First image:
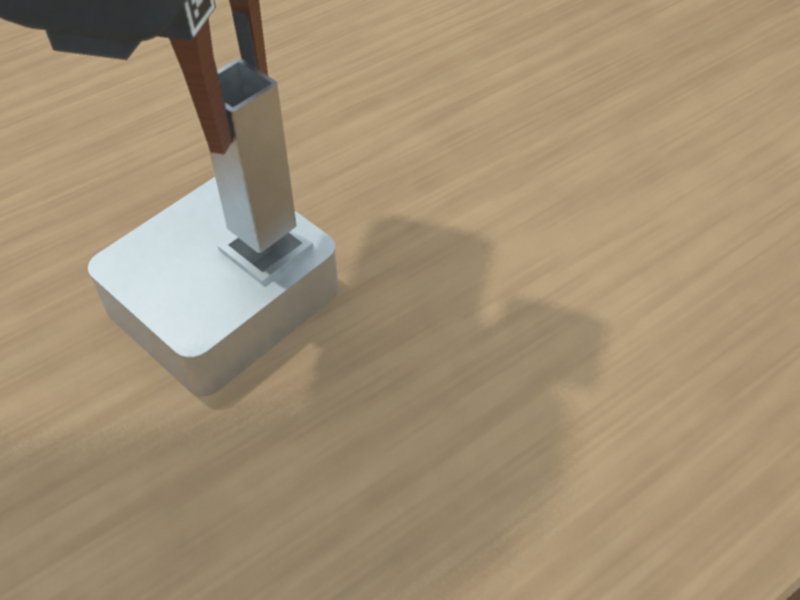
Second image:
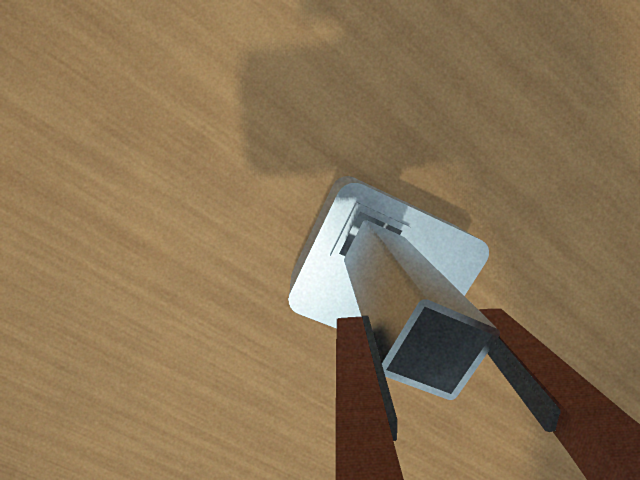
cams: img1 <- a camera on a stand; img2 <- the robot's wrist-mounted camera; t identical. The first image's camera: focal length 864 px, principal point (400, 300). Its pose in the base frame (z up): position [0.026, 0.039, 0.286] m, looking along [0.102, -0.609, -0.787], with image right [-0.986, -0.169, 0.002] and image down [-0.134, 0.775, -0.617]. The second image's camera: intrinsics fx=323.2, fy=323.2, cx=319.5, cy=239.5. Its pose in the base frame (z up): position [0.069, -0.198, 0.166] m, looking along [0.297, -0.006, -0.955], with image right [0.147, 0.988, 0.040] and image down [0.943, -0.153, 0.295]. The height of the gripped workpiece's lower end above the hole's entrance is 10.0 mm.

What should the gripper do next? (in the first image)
It's lined up and straight, so slide it straight in.
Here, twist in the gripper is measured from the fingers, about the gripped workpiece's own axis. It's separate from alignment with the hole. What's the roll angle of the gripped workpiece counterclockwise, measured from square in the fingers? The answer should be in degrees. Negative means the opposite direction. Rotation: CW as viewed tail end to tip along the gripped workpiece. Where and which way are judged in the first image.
-28
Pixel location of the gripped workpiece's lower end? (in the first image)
(261, 226)
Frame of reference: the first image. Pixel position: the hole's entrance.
(265, 243)
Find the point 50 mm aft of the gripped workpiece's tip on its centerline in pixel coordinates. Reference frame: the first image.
(243, 126)
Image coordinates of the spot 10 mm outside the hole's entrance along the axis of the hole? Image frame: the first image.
(262, 226)
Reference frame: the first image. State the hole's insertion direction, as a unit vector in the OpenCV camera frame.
[0.00, 0.62, 0.79]
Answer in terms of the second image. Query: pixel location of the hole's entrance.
(370, 242)
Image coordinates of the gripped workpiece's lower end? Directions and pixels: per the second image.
(374, 250)
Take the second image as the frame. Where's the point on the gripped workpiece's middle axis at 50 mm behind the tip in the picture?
(412, 311)
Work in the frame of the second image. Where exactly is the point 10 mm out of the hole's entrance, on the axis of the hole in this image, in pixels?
(374, 249)
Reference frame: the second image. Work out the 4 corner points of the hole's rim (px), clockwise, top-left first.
(359, 211), (402, 230), (380, 271), (338, 253)
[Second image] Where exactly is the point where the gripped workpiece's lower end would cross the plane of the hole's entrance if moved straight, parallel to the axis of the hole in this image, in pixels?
(370, 242)
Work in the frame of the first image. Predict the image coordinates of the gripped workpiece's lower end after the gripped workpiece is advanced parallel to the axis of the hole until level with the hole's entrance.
(264, 243)
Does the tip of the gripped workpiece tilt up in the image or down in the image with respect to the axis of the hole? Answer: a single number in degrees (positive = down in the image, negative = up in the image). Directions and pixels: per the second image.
0
